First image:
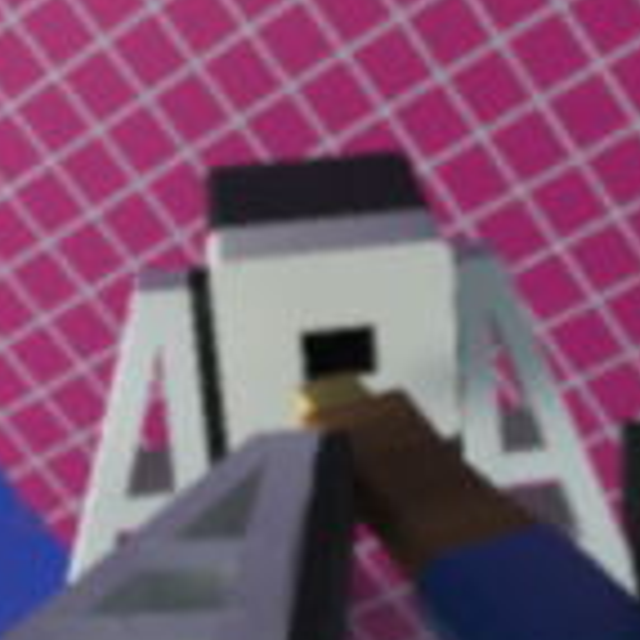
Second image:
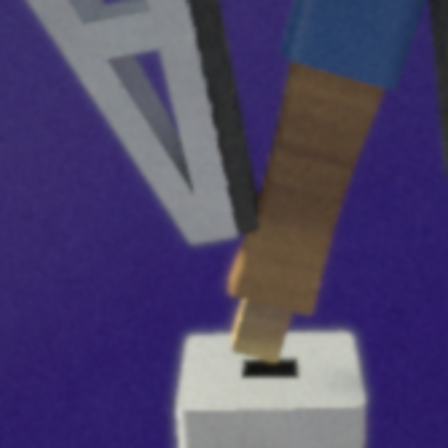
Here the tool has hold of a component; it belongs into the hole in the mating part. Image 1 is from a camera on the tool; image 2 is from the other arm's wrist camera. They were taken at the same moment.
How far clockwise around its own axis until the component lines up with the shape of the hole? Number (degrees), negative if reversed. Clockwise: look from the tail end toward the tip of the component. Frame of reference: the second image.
0
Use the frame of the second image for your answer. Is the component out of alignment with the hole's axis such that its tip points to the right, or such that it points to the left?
Left
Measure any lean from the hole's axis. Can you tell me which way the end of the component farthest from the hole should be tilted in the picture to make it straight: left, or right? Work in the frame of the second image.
Left
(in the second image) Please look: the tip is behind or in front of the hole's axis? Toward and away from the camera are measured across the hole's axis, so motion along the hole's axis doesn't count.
In front
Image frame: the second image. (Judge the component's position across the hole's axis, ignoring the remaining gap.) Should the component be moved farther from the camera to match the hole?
Yes
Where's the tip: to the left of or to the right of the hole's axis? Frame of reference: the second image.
Left
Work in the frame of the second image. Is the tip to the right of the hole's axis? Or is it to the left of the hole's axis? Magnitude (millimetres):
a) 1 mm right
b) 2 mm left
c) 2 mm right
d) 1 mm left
b
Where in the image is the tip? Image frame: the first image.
(324, 397)
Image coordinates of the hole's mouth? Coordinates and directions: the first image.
(339, 353)
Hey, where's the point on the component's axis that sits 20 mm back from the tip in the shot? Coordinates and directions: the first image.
(426, 504)
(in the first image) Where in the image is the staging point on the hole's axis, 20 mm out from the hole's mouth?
(365, 464)
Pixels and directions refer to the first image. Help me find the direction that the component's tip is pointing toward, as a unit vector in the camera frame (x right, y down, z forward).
[-0.44, -0.33, 0.83]
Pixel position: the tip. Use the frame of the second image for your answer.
(254, 350)
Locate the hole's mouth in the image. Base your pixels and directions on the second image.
(270, 368)
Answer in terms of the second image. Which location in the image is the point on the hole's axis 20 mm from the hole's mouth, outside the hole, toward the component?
(266, 197)
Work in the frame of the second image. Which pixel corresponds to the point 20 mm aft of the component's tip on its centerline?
(305, 178)
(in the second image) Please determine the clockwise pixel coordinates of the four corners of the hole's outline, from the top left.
(244, 360), (296, 359), (297, 376), (243, 377)
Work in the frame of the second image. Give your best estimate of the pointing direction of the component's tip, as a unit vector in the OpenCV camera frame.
[-0.27, 0.85, 0.46]
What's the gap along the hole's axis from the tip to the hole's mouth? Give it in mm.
3 mm
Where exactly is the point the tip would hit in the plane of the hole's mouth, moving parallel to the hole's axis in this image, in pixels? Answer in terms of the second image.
(255, 378)
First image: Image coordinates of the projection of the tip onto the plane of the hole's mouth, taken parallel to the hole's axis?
(321, 379)
